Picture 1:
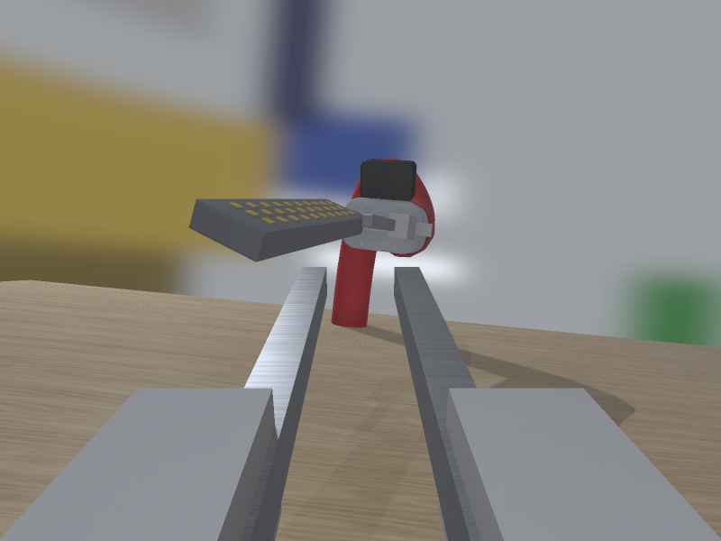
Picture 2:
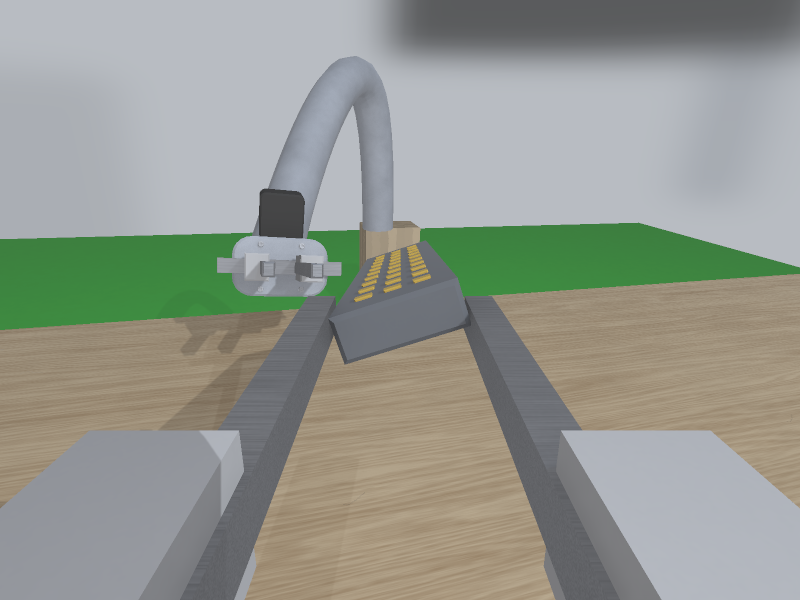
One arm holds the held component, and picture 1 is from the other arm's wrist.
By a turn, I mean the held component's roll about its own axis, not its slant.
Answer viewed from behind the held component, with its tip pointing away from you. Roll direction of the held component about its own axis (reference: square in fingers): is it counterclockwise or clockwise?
counterclockwise

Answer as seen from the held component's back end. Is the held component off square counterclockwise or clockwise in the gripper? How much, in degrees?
counterclockwise, 18°

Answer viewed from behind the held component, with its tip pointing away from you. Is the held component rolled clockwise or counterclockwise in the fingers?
counterclockwise

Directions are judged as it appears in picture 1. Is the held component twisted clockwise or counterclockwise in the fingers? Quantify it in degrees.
clockwise, 18°
